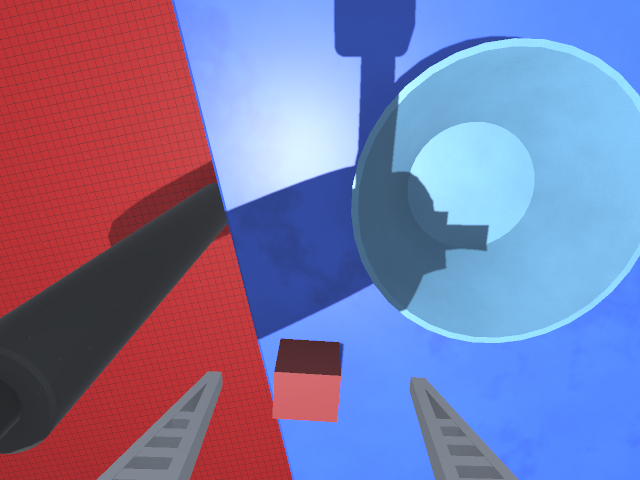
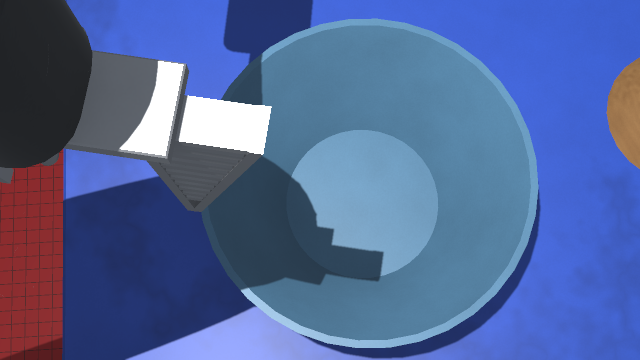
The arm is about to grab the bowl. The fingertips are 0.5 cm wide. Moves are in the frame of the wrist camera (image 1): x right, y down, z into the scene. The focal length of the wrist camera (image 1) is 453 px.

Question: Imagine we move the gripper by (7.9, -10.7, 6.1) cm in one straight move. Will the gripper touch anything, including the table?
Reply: No

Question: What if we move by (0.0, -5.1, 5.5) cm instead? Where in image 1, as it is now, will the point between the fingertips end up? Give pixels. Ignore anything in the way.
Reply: (317, 232)

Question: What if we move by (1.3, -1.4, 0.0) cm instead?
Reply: (353, 338)

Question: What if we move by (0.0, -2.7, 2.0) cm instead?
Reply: (316, 295)

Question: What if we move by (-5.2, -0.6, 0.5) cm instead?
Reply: (166, 360)
